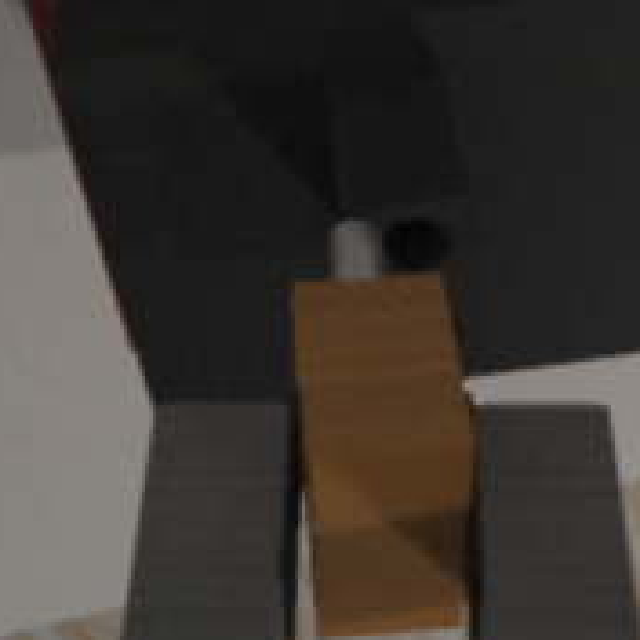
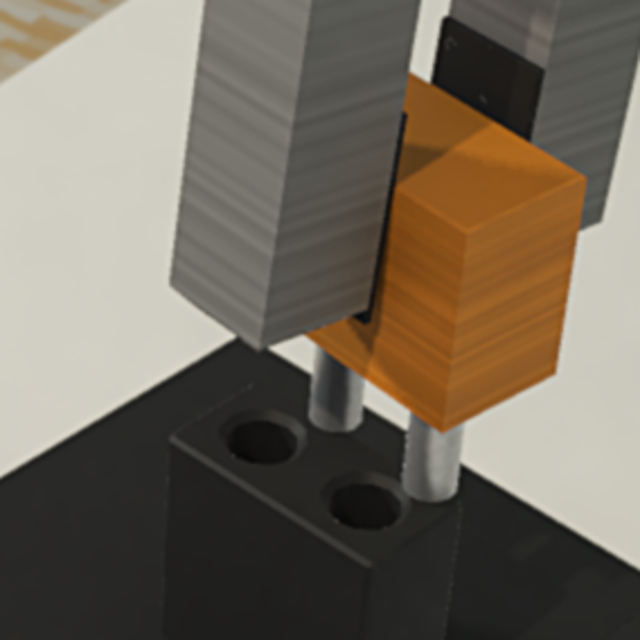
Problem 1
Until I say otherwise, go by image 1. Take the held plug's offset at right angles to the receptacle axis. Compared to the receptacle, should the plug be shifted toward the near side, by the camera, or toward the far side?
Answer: Toward the far side, 3 mm.

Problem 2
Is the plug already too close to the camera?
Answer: Yes

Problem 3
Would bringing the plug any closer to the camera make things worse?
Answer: Yes

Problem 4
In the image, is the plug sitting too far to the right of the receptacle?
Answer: No

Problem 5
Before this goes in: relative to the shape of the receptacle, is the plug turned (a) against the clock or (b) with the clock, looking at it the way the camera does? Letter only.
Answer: b

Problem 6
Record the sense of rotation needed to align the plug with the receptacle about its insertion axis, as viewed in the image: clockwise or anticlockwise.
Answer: anticlockwise
